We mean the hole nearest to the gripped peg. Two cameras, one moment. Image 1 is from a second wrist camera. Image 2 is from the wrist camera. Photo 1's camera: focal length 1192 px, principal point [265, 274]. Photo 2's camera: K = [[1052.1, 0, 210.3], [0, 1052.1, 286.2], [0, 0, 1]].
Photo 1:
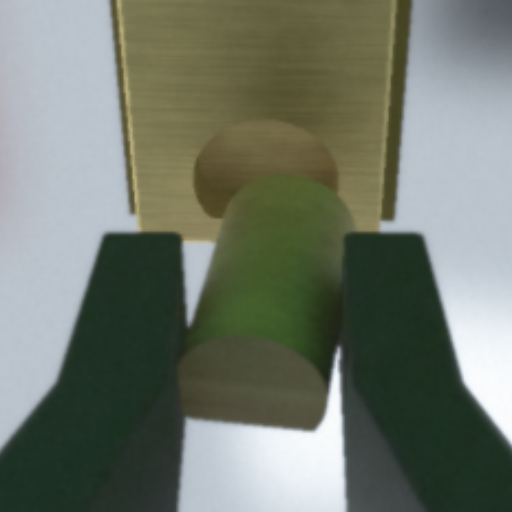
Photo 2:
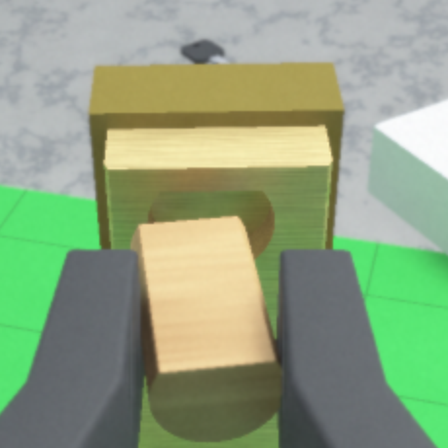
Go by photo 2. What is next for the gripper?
Swing the gripped peg's rear end 6° to the left, pivoting on its tip. Move the gripped peg 4 mm to the right and 2 mm away from the viewer. Then push it straight in.
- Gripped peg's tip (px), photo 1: [289, 230]
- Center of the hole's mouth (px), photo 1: [265, 182]
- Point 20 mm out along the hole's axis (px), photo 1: [258, 270]
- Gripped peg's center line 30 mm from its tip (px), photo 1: [253, 380]
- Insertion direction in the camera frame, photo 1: [0.05, -0.63, 0.77]
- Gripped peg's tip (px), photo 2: [189, 247]
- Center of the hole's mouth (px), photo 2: [211, 224]
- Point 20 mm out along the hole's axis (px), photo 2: [214, 303]
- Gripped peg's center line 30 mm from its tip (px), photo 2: [215, 382]
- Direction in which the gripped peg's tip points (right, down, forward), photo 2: [-0.13, -0.63, 0.76]
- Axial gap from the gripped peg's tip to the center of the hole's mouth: 9 mm
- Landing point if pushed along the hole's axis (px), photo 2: [188, 215]
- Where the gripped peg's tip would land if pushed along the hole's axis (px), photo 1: [291, 193]
